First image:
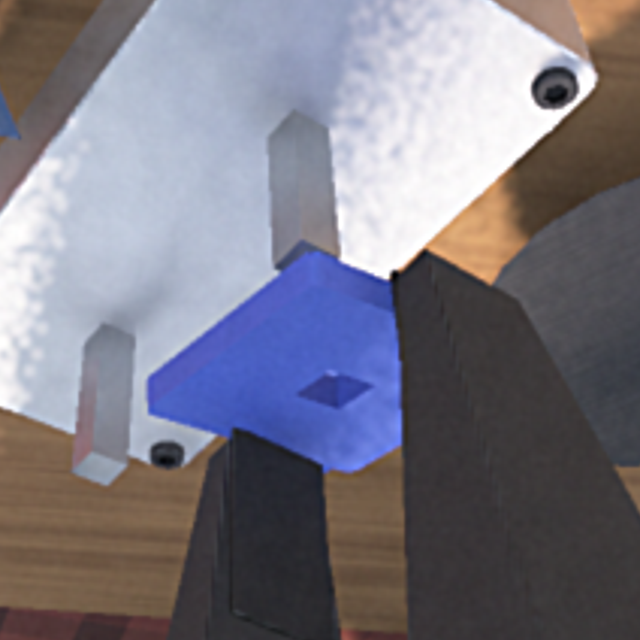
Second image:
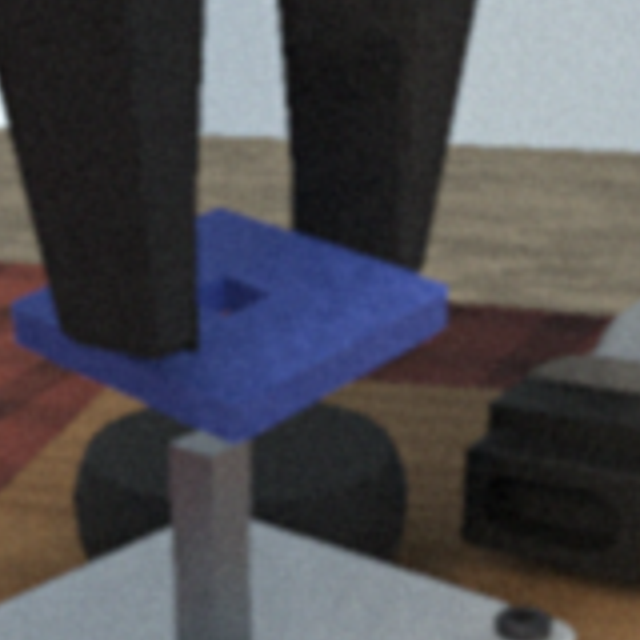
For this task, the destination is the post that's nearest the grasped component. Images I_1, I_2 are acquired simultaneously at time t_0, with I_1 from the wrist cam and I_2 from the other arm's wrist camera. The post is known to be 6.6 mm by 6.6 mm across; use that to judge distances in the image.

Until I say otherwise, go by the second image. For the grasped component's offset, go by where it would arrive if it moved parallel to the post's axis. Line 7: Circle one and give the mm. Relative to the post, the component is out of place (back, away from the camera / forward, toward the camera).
Forward, toward the camera, 3.0 mm

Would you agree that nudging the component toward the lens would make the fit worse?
Yes

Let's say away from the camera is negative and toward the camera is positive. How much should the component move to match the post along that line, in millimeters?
-3.0 mm

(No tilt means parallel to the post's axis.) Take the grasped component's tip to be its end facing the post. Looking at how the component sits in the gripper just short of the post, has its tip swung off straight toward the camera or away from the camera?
Its tip has swung 10° away from the camera.

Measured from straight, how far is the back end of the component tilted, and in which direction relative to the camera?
10°, toward the camera

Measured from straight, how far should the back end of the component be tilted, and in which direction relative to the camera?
10°, away from the camera

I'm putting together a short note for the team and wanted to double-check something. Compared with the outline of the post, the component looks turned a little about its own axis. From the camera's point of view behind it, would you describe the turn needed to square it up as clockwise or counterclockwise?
Counterclockwise

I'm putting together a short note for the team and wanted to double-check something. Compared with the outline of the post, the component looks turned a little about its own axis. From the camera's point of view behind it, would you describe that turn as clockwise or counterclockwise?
Clockwise

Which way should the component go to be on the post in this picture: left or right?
left

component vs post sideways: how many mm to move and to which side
2.2 mm, left
